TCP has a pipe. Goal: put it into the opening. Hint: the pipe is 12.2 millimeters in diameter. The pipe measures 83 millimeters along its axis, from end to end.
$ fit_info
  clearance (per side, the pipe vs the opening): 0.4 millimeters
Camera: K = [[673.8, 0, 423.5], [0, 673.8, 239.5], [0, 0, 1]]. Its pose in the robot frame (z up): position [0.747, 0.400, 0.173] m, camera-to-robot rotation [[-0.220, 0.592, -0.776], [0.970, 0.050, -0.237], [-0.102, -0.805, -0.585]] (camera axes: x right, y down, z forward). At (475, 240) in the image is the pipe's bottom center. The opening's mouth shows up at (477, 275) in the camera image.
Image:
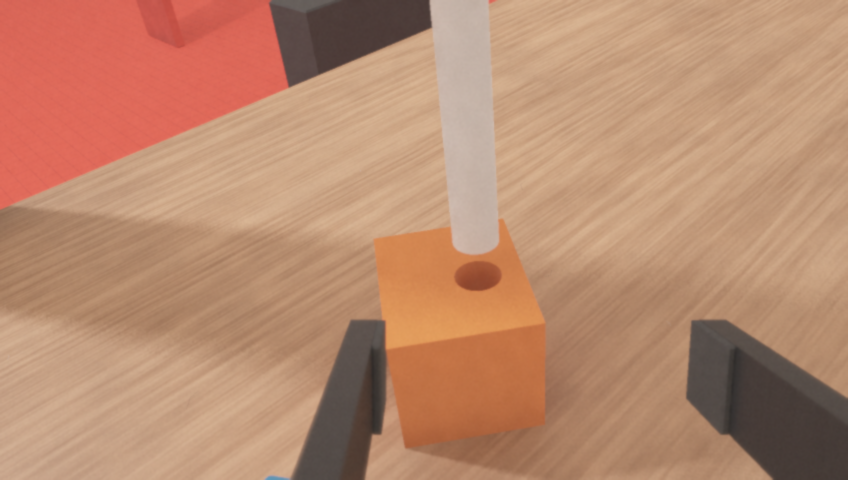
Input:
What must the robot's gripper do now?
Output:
It's lined up and straight, so guide it straight in.

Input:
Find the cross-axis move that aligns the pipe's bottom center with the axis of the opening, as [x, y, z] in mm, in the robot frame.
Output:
[0.1, 0.0, 0.0]

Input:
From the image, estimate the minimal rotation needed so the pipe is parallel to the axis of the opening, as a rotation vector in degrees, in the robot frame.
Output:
[0, 0, 0]

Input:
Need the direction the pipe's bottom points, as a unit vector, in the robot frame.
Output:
[0.01, 0.00, -1.00]

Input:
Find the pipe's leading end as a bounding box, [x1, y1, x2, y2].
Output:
[452, 227, 498, 254]

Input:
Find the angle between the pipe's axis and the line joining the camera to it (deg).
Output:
54

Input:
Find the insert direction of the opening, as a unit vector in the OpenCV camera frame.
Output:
[0.10, 0.80, 0.59]

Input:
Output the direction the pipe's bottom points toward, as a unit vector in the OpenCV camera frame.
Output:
[0.10, 0.81, 0.58]

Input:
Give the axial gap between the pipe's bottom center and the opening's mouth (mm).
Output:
11.9

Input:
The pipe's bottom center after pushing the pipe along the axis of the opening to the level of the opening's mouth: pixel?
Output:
(478, 275)
